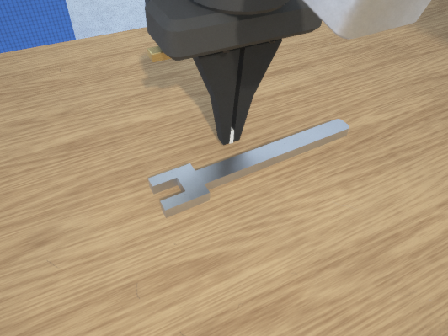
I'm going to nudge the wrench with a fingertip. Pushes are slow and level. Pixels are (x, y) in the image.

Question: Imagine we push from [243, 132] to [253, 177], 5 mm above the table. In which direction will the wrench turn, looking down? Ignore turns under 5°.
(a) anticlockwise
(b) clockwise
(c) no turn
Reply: c
